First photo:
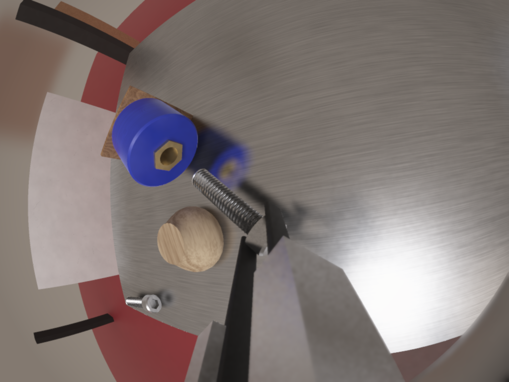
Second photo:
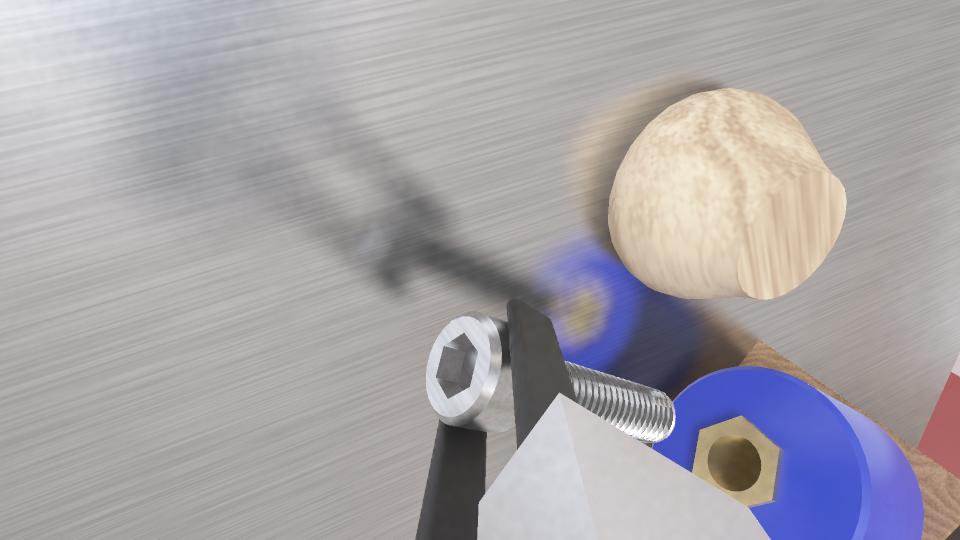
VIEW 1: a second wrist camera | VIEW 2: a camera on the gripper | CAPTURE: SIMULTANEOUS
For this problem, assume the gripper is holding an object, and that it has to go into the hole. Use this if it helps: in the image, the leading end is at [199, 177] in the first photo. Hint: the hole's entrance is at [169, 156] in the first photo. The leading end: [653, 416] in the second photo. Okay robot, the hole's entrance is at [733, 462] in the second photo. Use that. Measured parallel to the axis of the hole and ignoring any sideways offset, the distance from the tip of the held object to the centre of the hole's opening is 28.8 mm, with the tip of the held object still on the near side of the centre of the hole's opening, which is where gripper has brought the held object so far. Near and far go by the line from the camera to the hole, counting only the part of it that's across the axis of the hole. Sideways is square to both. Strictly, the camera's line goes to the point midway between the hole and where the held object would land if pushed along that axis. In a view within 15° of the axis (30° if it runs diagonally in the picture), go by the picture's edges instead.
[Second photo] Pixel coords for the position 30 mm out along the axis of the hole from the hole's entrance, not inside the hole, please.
[680, 445]
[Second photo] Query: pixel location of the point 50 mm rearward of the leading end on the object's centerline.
[538, 386]
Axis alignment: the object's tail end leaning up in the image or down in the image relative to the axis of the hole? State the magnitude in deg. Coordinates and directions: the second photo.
down, 3°
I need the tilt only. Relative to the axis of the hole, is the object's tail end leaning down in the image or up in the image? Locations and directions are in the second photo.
down
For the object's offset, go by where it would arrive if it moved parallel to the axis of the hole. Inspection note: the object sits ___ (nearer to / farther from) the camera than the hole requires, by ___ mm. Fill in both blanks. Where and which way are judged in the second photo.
Farther from, 11.4 mm
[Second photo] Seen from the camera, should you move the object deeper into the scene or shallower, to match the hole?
Shallower
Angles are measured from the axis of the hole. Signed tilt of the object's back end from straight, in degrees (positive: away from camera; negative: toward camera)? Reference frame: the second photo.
-2°
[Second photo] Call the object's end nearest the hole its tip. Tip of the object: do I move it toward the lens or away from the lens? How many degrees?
Toward the lens, 2°
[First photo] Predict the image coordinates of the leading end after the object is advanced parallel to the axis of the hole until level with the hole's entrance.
[180, 159]
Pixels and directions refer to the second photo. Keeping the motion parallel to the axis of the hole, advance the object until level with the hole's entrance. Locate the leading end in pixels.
[703, 433]
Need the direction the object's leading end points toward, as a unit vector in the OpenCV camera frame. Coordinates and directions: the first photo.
[-0.72, -0.54, 0.43]
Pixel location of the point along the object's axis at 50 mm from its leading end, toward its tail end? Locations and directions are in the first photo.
[244, 216]
